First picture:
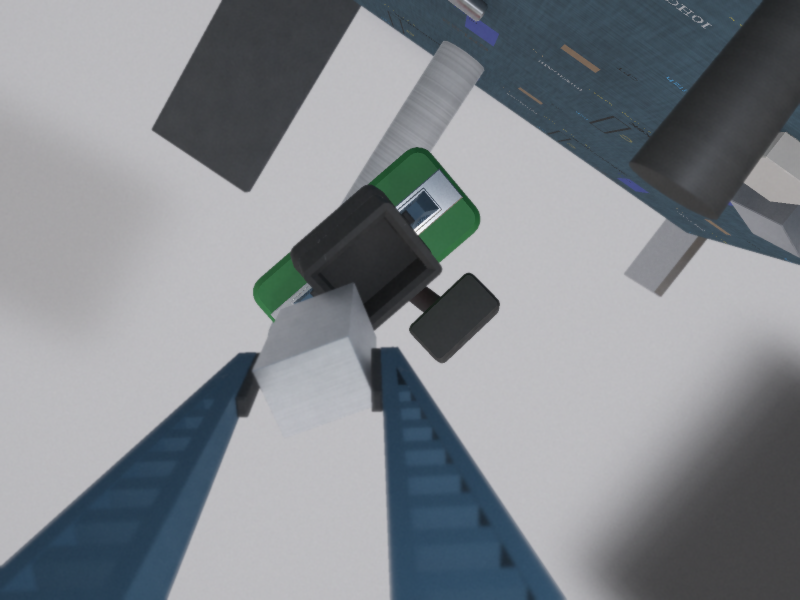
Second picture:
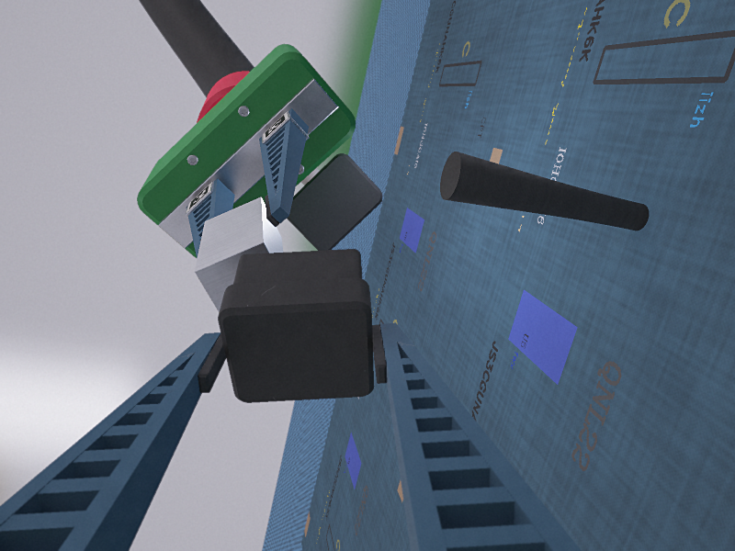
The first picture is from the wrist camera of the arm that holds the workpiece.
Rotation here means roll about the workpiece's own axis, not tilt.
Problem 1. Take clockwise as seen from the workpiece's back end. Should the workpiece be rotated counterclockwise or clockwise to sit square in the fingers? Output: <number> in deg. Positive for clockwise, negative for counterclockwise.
19

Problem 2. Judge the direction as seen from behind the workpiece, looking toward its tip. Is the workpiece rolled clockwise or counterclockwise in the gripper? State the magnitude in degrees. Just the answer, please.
19° counterclockwise

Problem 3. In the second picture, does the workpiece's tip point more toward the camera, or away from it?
Toward

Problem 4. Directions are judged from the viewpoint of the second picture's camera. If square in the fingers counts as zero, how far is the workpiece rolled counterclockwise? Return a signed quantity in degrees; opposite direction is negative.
-19
